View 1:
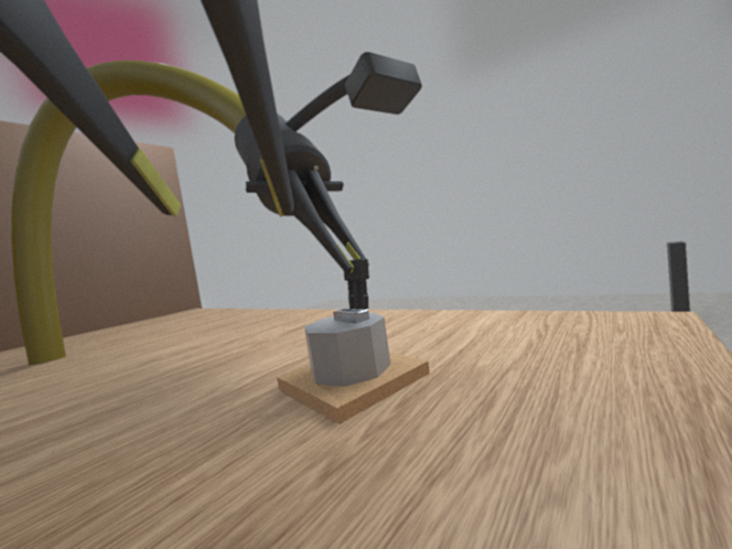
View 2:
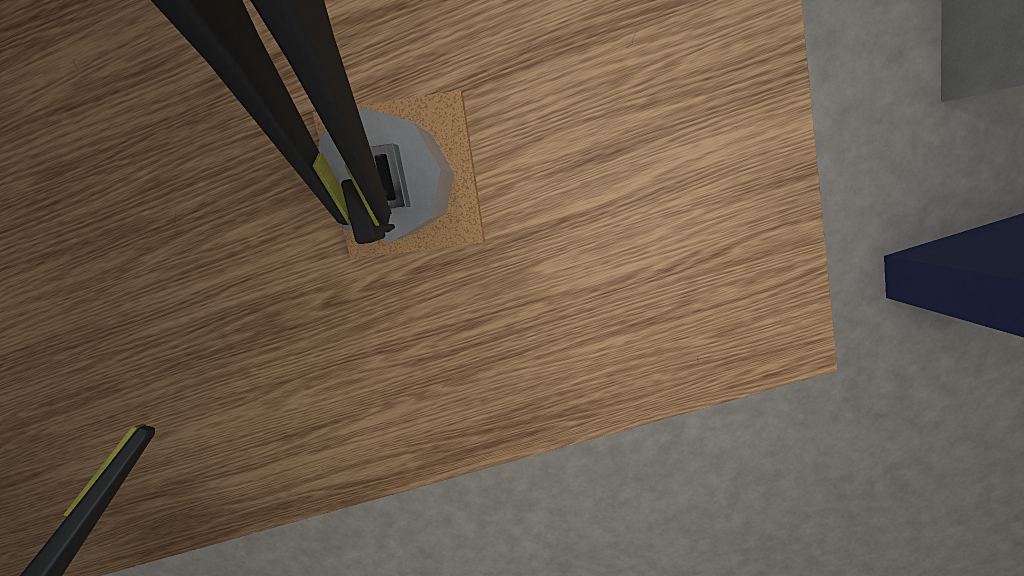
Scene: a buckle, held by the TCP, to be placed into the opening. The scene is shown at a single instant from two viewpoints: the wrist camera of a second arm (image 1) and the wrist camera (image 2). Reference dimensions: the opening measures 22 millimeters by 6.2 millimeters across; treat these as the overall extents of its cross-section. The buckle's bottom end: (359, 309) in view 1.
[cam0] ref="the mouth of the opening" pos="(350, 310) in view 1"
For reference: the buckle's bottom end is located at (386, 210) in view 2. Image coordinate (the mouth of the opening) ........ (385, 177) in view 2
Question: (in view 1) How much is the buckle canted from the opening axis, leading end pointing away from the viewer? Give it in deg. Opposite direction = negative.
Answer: -4

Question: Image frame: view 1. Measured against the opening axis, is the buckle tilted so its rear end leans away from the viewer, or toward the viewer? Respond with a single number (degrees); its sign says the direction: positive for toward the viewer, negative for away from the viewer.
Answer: -4

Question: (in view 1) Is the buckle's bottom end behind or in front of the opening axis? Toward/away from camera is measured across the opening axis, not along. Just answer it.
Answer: in front

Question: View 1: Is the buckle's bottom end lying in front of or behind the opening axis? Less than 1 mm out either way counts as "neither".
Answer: in front

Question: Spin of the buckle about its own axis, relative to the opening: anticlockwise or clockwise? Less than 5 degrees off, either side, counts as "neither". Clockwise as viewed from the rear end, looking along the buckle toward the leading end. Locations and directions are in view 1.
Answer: neither

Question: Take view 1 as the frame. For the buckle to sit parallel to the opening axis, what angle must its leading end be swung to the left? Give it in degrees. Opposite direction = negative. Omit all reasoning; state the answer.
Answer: -3

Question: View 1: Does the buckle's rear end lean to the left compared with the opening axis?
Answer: no

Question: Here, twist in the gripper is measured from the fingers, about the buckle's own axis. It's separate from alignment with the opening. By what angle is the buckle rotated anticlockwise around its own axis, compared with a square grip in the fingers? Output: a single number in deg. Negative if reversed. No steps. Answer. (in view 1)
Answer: 8
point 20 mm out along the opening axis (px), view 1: (346, 286)
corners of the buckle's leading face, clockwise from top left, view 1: (349, 309), (354, 308), (369, 309), (364, 310)
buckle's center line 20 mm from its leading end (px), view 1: (356, 283)
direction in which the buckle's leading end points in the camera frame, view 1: [0.08, 1.00, 0.00]
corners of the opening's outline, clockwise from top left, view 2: (373, 155), (386, 153), (396, 199), (384, 201)
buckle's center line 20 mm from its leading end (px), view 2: (373, 211)
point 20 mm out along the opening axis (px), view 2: (368, 176)
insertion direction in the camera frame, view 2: [0.01, -0.27, 0.96]
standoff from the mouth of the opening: 2.3 mm
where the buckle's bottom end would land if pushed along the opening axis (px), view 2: (387, 210)
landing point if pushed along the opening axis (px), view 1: (359, 312)

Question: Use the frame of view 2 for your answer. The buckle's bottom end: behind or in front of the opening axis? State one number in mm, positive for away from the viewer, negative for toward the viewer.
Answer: 0.7

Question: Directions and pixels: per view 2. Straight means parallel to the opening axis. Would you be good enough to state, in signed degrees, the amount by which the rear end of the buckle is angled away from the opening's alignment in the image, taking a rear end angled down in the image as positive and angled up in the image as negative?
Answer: -2°

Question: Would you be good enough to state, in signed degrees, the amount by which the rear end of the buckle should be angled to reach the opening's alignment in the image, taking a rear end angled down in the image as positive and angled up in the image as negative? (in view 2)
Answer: +2°

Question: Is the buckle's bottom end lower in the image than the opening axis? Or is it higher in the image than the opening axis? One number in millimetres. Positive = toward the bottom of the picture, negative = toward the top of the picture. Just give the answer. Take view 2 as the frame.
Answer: 15.4

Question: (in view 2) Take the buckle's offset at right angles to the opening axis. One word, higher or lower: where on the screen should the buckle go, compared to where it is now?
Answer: higher
